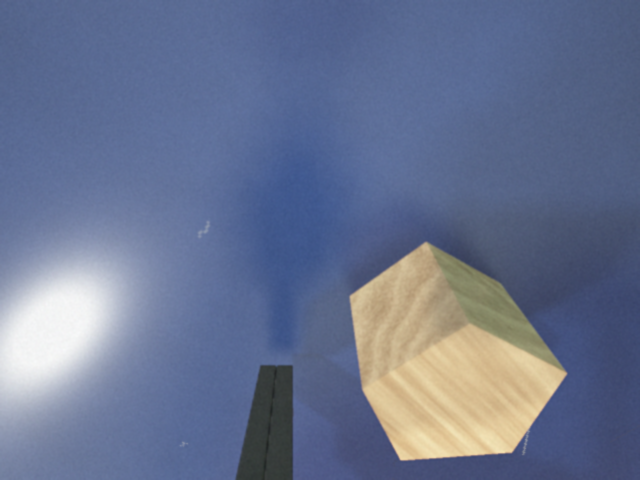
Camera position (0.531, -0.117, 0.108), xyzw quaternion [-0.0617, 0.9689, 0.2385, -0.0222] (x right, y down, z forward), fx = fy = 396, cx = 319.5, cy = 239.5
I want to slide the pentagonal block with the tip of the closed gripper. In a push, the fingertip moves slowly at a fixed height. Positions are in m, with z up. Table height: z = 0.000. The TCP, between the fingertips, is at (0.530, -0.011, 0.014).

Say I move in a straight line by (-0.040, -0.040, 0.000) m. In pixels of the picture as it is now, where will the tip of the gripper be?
(424, 303)

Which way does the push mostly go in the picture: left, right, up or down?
right

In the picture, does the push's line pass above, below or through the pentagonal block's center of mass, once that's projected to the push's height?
Above it

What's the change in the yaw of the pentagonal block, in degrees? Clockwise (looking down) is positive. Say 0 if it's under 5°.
38

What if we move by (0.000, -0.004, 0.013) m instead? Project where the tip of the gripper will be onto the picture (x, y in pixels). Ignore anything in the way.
(274, 416)

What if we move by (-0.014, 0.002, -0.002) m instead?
(317, 392)
